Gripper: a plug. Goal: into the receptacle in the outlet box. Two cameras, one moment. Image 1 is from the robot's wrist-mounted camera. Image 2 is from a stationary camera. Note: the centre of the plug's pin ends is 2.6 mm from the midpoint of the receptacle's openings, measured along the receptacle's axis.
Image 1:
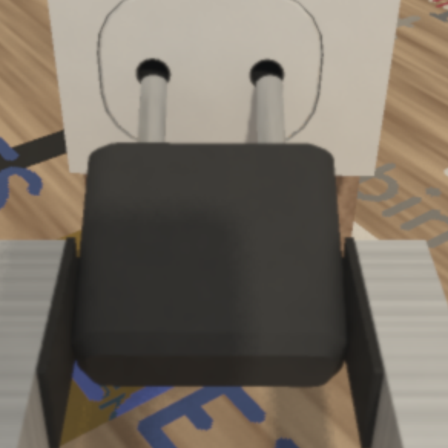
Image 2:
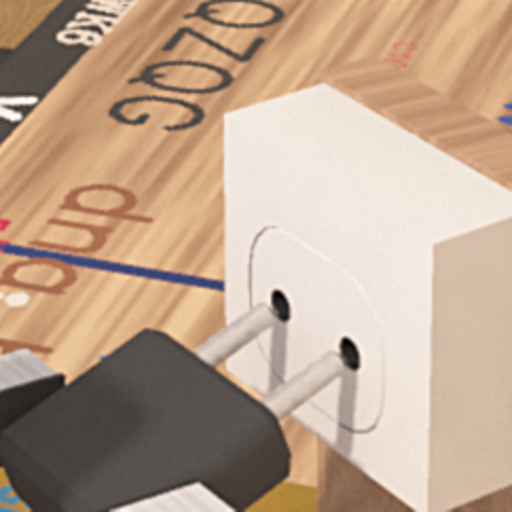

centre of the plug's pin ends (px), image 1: x=211, y=82
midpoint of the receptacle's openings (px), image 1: x=209, y=74
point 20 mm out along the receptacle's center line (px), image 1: x=207, y=139
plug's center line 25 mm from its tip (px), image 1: x=210, y=208
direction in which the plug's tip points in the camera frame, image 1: [0.01, -0.86, 0.50]
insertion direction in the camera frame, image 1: [0.01, -0.65, 0.76]
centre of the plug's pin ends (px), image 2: x=303, y=335
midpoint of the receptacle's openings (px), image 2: x=314, y=329
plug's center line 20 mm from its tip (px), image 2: x=210, y=404
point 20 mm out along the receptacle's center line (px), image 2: x=215, y=365
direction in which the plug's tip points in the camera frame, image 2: [0.79, -0.51, 0.33]
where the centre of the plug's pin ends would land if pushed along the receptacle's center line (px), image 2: x=316, y=330
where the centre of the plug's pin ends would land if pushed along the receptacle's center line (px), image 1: x=211, y=74
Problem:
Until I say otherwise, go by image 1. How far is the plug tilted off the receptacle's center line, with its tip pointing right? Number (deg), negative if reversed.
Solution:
-1
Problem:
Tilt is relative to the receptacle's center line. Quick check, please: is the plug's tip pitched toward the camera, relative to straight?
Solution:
Yes
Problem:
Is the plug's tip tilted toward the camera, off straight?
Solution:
Yes.
